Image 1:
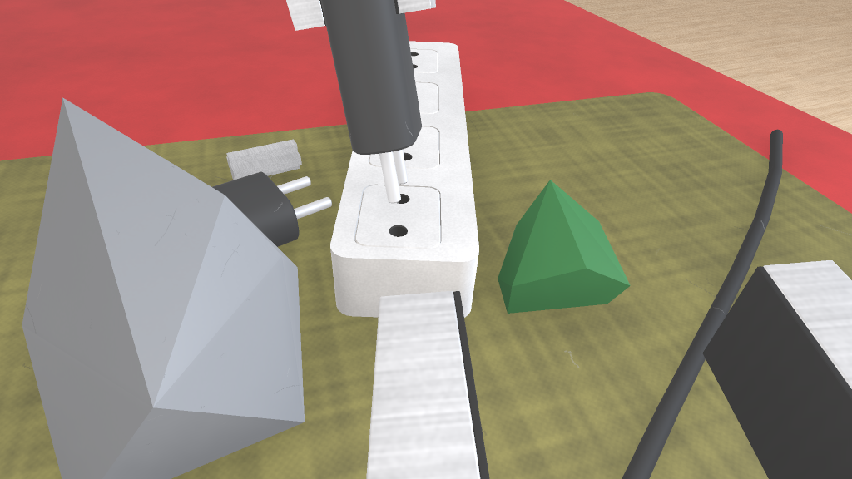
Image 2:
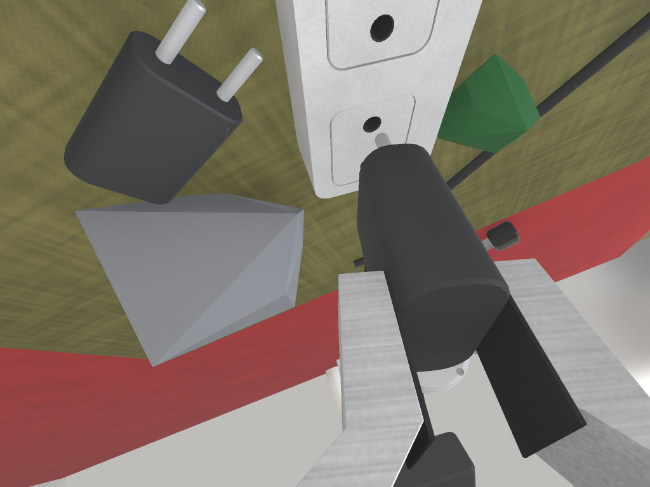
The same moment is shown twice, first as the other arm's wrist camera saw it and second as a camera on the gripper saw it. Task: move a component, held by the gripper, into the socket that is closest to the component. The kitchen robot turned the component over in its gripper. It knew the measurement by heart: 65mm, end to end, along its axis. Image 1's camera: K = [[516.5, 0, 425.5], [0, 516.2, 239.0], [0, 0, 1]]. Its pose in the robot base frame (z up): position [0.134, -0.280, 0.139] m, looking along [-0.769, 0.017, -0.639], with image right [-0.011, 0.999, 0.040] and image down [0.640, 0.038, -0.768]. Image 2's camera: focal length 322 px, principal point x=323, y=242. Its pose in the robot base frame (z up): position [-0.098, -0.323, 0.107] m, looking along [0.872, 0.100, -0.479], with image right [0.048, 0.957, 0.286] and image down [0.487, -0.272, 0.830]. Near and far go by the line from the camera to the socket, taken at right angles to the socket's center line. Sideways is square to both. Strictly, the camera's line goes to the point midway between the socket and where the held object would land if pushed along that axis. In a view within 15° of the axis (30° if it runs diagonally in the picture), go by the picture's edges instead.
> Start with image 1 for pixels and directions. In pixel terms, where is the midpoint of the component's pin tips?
x=398, y=191

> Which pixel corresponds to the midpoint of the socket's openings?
x=399, y=214

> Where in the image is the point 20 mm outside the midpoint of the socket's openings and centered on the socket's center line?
x=400, y=165

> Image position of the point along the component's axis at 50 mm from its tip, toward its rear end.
x=371, y=37

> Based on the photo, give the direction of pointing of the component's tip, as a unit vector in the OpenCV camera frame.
[0.15, 0.90, 0.40]

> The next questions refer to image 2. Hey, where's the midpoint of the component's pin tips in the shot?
x=378, y=164

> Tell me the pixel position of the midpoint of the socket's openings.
x=369, y=145

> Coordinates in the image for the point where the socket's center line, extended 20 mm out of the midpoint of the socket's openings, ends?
x=391, y=187

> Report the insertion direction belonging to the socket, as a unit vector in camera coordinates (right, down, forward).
[-0.29, -0.83, 0.48]

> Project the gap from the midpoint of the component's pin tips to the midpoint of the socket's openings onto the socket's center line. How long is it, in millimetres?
9 mm

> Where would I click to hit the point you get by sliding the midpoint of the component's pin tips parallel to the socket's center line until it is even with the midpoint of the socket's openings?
x=368, y=145

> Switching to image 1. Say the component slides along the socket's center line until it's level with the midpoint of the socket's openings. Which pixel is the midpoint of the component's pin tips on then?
x=398, y=213

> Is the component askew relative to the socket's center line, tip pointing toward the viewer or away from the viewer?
toward

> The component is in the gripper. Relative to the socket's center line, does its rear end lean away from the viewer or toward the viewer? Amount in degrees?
away, 16 deg

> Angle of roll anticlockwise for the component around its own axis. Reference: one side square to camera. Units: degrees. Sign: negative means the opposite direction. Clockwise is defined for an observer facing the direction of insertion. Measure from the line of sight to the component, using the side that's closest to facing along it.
-11

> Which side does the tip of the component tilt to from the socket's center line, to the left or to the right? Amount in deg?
right, 10 deg

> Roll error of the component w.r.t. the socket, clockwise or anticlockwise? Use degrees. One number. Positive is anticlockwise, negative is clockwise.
-4

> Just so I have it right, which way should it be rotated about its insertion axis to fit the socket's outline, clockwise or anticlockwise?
Anticlockwise

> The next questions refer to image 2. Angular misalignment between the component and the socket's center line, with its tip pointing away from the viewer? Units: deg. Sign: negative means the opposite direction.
19

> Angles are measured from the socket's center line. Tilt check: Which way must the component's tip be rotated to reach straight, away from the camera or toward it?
The tip must be rotated 19° toward the camera.
